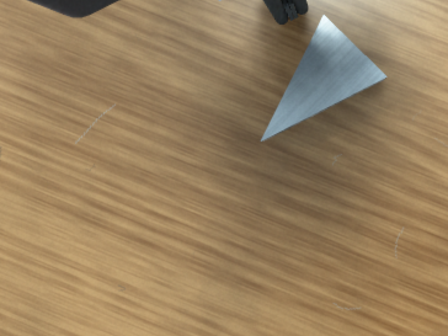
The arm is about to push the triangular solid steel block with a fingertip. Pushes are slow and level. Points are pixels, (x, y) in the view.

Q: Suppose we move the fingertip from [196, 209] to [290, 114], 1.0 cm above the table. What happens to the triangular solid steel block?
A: It slides along with almost no turn.
